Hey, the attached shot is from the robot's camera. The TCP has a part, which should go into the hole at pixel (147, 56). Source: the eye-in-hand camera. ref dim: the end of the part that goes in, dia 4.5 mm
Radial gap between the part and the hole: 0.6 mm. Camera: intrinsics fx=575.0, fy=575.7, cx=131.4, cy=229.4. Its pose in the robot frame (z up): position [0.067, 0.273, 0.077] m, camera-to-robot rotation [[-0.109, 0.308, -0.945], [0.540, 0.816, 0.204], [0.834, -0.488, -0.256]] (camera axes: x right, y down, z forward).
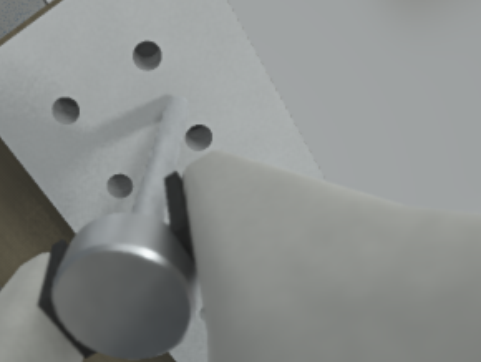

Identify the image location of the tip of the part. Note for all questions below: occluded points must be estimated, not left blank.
[177, 106]
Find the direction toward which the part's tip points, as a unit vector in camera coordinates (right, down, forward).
[0.16, -0.52, 0.84]
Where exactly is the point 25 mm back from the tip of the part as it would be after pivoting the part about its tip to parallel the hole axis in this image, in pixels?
[187, 146]
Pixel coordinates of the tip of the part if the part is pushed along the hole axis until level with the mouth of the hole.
[176, 101]
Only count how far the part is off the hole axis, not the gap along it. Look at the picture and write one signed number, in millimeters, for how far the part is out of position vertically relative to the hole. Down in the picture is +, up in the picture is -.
+9.0 mm
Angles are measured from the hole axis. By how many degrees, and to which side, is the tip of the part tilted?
8° to the right
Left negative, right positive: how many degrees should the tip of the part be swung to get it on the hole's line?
-8°
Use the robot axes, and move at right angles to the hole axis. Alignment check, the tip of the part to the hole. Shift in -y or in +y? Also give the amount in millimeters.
10.7 mm -y
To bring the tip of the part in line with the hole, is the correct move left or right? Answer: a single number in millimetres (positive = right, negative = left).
-6.1
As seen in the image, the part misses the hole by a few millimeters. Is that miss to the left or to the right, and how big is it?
To the right, 6.1 mm
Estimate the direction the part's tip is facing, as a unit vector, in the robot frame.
[-0.97, -0.17, 0.17]
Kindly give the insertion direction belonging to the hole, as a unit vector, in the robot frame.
[-0.98, -0.17, 0.00]
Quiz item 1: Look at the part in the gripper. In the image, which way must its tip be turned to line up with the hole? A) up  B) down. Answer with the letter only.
B
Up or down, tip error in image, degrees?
Up 5°
